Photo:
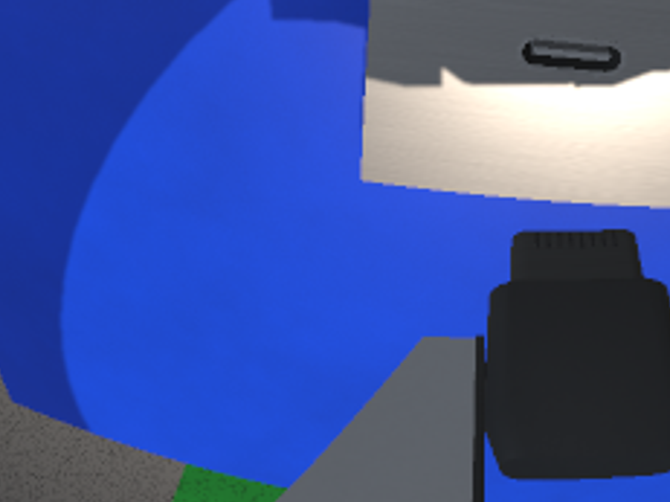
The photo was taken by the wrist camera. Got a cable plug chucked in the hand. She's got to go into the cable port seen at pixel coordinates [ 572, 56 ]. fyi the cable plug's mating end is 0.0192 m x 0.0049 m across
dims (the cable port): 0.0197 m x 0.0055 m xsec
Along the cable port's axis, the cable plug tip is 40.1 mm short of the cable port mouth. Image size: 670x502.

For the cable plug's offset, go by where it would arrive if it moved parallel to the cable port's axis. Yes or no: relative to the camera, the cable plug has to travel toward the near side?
Yes

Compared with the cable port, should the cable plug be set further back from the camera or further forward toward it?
Further forward

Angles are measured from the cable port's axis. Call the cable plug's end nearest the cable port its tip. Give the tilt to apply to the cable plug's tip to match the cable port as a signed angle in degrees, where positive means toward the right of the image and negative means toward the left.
-2.4°

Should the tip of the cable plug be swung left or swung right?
It should be swung left.

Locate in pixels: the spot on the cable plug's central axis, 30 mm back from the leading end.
(588,403)

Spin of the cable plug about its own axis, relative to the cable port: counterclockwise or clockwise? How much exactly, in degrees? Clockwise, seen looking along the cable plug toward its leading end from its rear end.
counterclockwise, 6.7°

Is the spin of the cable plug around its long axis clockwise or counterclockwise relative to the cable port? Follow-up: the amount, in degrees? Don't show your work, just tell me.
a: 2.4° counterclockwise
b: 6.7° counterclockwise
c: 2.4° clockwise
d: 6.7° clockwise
b

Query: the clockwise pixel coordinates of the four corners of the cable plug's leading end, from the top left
(512,229), (636,227), (632,250), (511,251)

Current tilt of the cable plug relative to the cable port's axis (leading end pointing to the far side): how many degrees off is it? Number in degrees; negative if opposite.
-5.0

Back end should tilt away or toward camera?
toward

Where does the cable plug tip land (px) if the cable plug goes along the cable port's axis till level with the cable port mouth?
(554,115)

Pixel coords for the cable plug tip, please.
(574,240)

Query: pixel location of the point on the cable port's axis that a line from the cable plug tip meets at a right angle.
(599,169)

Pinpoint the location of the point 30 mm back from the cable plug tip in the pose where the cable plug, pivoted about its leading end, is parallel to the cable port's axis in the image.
(596,390)
